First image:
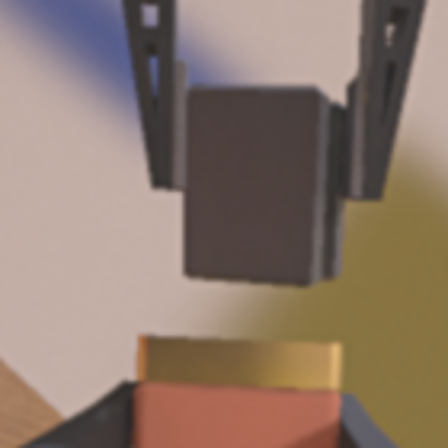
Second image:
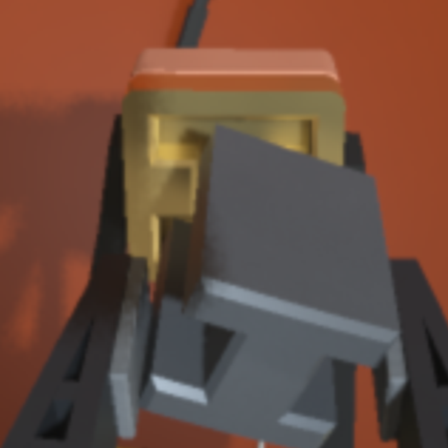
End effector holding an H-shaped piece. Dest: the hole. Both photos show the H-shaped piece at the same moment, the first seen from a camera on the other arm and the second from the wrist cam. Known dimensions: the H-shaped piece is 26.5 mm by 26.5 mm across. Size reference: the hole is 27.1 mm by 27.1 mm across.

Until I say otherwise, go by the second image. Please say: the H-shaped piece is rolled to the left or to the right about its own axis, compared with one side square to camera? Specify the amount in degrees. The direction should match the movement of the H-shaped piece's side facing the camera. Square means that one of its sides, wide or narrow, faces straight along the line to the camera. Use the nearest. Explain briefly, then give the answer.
Across its leading end, its midline runs from (194, 187) to (332, 231)
Square to the camera, that would run from (190, 209) to (339, 210)
So it's rolled about 21° to the right
=> 21° right

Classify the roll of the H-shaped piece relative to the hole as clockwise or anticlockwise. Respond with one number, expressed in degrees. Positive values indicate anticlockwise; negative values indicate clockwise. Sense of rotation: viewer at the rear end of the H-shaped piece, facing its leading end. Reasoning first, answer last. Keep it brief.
Across its leading end, its midline runs from (194, 187) to (332, 231)
Matched to the hole, that would run from (190, 208) to (339, 210)
So it's rolled about 21° clockwise
=> -21

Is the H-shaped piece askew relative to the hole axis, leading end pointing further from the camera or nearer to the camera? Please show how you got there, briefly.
Leading end at (264, 210)
30 mm back along its center line: (263, 342)
If it were straight, that would be at (269, 316)
The difference has a component of 27.3 px further from the camera
At about 5.97 px/mm, that's 27.3 / 5.97 = 4.6 mm
Its rear end leans asin(4.6 / 30) = 9° that way, so its leading end points nearer to the camera
=> nearer

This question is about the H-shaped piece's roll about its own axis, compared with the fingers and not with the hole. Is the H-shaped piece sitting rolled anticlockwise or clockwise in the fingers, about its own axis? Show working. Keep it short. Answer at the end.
Across its leading end, its midline runs from (194, 187) to (332, 231)
Square in the fingers, that would run from (190, 208) to (339, 210)
So it's rolled about 21° clockwise
=> clockwise

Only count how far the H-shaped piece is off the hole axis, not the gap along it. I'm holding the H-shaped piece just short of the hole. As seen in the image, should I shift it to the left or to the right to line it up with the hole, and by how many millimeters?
To the left, 5.3 mm

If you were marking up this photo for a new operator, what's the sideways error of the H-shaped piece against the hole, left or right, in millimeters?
Right, 5.3 mm

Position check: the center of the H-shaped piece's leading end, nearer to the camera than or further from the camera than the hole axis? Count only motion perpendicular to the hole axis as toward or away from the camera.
nearer

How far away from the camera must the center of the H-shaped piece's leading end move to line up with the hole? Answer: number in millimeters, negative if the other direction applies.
3.2
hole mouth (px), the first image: (238, 339)
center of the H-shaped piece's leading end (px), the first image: (265, 280)
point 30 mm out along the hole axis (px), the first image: (245, 192)
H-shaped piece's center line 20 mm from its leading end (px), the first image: (269, 182)
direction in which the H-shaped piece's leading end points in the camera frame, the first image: [-0.05, 0.98, 0.20]
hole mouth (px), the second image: (233, 192)
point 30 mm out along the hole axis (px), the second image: (230, 285)
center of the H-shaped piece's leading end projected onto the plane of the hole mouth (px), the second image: (263, 175)
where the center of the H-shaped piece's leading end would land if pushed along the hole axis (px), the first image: (263, 341)

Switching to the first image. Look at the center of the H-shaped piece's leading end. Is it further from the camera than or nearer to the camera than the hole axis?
further

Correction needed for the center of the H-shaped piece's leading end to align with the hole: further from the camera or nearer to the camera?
nearer

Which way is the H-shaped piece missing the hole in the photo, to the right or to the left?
It's missing it to the right.

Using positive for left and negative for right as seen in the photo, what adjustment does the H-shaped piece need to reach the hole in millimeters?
+5.1 mm
